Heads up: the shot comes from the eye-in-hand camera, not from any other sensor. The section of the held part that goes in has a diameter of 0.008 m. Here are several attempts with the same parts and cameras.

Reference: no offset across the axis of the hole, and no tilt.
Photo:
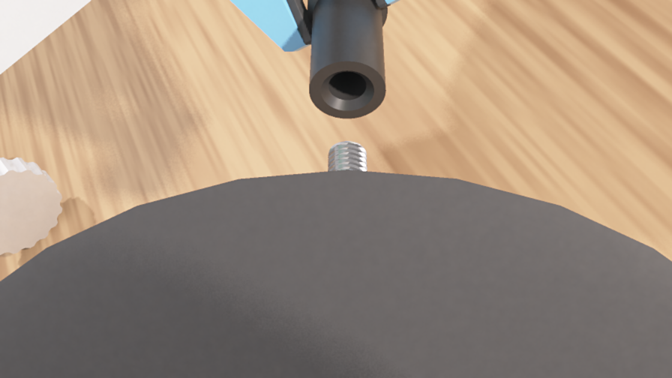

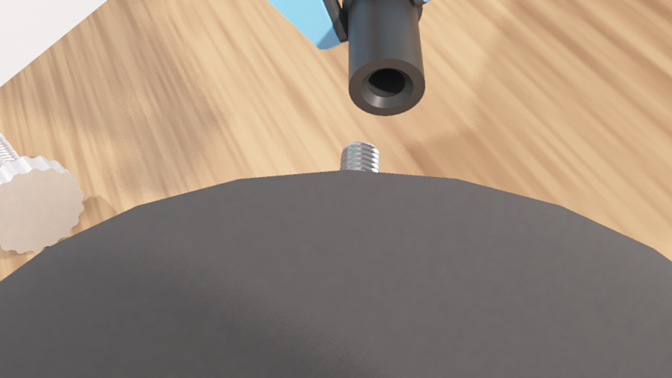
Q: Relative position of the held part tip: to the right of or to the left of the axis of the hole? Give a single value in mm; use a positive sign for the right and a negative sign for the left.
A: -6.0
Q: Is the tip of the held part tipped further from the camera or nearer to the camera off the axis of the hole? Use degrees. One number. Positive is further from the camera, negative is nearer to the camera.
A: 0
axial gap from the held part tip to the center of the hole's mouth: 19.4 mm

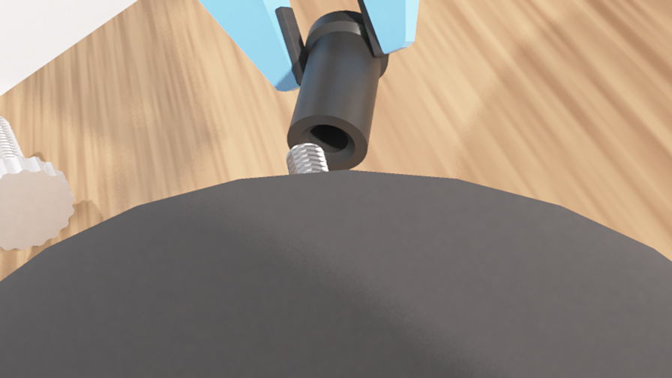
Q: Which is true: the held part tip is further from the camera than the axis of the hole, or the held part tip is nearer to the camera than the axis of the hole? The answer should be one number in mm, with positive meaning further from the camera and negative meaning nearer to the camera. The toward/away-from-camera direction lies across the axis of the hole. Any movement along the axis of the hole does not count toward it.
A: -0.6
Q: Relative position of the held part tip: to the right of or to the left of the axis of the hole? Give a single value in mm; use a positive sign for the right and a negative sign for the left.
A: -4.0
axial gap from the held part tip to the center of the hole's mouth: 4.8 mm

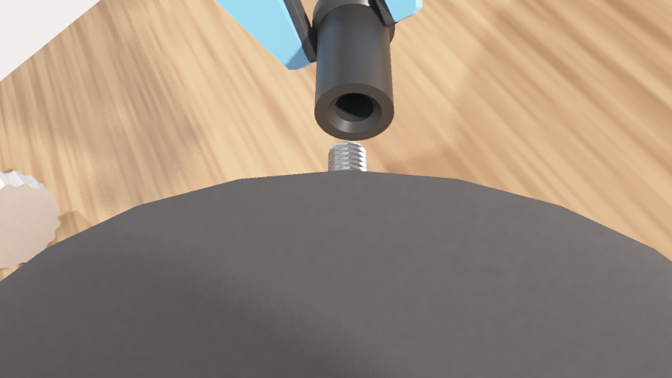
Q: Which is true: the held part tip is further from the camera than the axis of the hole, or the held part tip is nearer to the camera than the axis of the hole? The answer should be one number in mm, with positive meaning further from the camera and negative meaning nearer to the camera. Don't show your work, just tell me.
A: 0.6
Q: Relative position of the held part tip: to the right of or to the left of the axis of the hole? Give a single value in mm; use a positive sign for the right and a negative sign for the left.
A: -1.4
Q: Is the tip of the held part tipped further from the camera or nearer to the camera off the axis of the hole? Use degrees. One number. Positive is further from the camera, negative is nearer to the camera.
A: 0
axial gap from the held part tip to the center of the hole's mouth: 10.8 mm

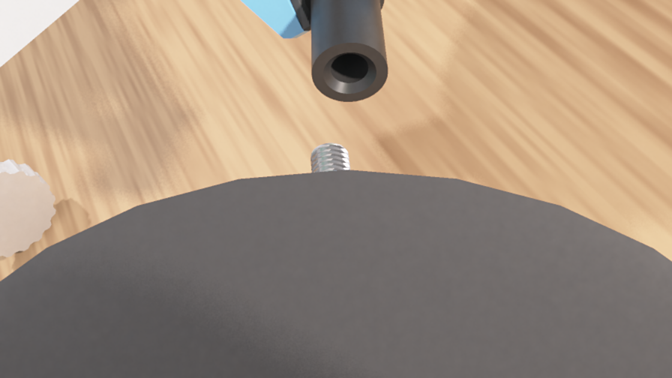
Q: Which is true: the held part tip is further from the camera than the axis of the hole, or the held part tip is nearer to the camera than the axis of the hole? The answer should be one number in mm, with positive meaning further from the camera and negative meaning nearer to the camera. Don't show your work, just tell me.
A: 2.6
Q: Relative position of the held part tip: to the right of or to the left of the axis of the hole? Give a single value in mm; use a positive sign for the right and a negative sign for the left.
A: -5.2
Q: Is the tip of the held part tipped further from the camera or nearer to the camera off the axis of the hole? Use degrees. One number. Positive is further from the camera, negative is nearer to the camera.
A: 0
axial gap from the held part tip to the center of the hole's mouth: 21.8 mm

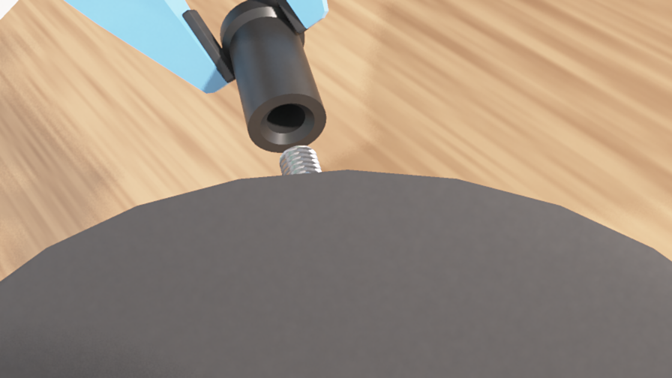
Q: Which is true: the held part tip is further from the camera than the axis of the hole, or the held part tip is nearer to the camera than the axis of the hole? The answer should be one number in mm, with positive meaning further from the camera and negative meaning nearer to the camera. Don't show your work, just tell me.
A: 0.0
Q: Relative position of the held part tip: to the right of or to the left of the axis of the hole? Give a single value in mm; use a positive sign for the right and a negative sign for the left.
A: 0.0
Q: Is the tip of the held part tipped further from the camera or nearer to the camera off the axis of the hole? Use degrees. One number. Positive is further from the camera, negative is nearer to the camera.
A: 0
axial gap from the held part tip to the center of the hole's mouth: 10.1 mm
